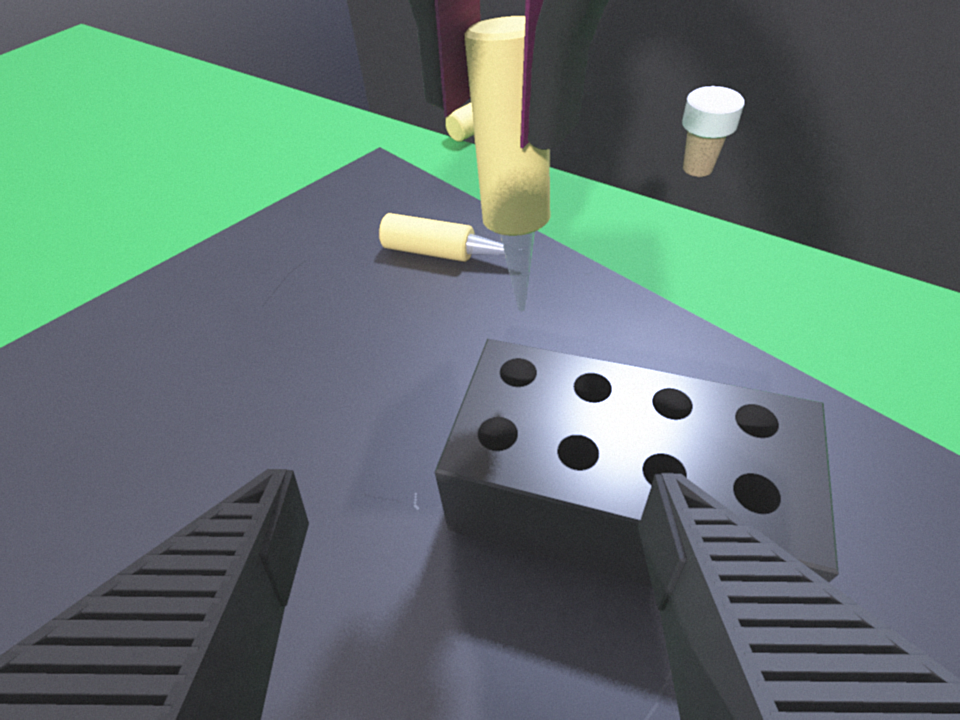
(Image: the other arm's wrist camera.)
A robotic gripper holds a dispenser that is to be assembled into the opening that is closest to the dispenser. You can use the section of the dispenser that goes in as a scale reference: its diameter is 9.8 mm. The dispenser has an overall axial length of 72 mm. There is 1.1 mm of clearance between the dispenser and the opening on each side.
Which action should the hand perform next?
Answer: Tilt the dispenser's back end 3° to the right and 9° toward the viewer, pivoting on its tip. Move the dispenser 1.0 mm to the left and 1.7 mm toward the viewer. Then slide it straight in.
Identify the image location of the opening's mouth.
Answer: x=518, y=372
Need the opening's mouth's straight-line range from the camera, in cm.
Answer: 18.3 cm
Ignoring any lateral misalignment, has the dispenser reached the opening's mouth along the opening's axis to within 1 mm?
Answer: No
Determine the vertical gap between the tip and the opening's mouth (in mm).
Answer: 26.5
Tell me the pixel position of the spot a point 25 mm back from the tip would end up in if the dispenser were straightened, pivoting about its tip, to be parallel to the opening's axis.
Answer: x=521, y=239
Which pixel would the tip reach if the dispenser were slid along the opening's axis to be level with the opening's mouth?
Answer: x=521, y=368
